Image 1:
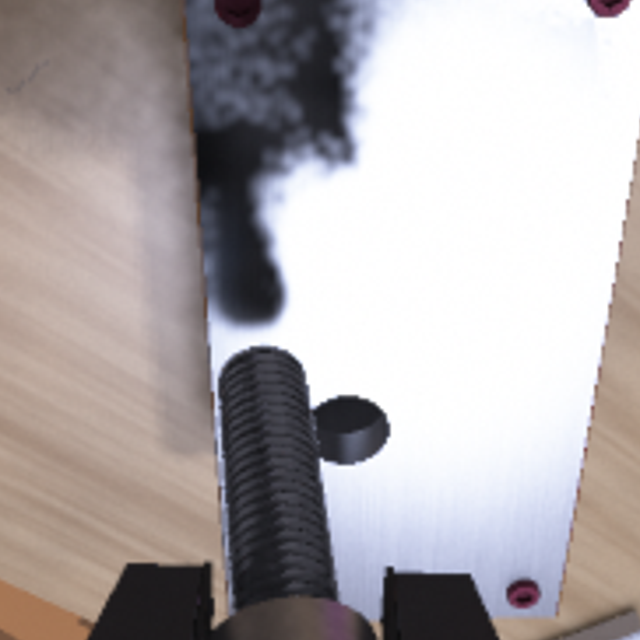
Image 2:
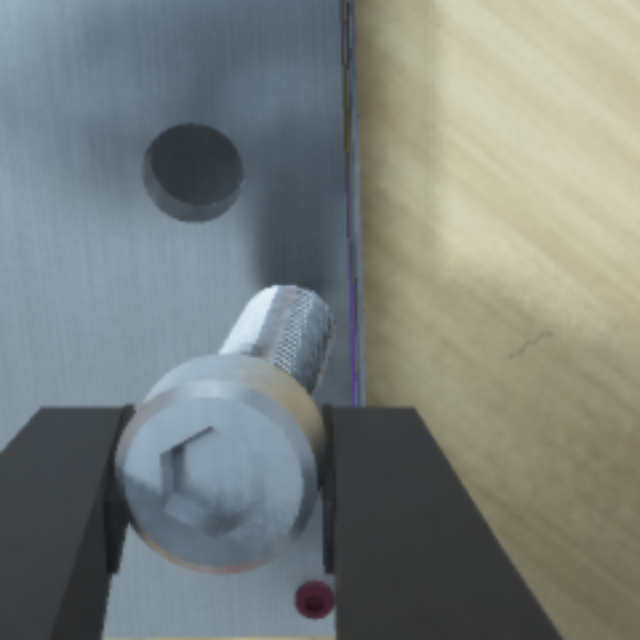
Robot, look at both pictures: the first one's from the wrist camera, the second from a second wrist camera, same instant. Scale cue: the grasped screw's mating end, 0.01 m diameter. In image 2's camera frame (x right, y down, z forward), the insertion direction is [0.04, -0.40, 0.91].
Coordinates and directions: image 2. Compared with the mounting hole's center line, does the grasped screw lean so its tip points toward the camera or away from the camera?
away
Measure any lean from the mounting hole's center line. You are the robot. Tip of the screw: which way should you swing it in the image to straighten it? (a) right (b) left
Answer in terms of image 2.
b
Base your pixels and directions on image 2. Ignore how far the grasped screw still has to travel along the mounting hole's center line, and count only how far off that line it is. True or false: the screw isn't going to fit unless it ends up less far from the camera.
True
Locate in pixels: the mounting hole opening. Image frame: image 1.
[346, 430]
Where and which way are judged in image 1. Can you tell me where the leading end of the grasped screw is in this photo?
[262, 378]
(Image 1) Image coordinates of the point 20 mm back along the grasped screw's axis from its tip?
[276, 509]
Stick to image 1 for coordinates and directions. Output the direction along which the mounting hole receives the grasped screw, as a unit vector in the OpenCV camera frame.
[-0.01, -0.67, 0.74]
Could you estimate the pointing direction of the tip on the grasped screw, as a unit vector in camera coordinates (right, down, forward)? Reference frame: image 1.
[-0.08, -0.74, 0.66]
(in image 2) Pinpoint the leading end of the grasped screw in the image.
[288, 330]
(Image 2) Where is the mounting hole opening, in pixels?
[193, 173]
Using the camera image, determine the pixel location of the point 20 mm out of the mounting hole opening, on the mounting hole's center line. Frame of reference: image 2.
[171, 229]
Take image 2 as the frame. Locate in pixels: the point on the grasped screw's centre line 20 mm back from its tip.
[261, 385]
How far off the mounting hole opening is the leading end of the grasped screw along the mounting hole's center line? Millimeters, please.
9 mm
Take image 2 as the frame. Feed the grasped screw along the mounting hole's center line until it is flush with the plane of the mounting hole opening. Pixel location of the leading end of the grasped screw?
[292, 300]
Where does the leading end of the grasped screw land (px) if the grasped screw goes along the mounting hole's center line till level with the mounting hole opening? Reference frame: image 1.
[262, 332]
